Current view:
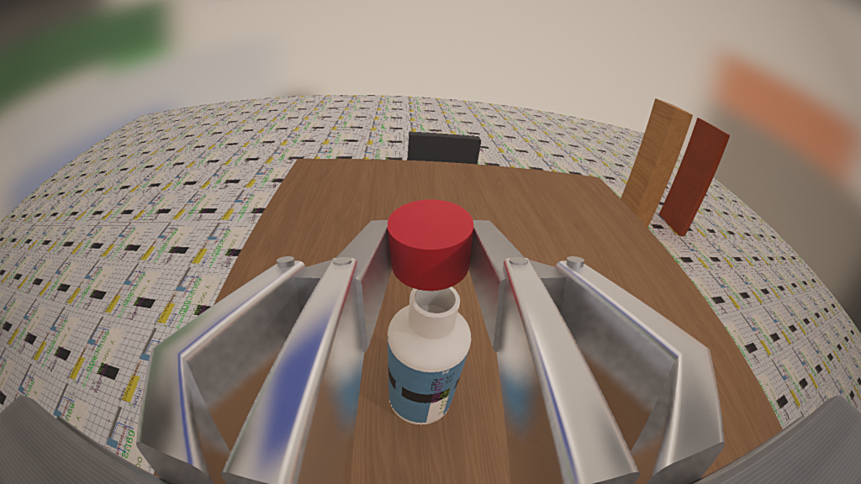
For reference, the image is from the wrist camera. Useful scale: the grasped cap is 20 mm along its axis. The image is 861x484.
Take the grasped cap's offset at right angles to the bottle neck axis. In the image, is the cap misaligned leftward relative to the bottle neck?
Yes
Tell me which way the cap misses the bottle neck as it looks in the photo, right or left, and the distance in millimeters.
Left, 4.2 millimeters
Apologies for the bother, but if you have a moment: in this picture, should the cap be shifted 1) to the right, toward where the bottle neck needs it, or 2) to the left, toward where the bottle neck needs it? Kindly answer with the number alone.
1
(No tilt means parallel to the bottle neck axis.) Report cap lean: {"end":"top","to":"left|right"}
{"end":"top","to":"left"}
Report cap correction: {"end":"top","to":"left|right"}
{"end":"top","to":"right"}
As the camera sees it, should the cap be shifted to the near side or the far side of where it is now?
the far side
